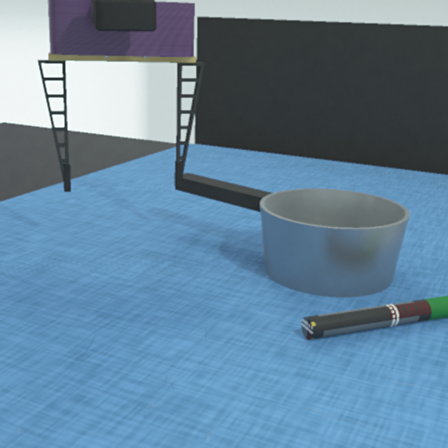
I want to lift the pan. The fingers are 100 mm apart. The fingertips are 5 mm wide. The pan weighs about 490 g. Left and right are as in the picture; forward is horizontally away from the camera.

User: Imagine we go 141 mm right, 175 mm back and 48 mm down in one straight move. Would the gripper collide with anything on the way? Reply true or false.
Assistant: true
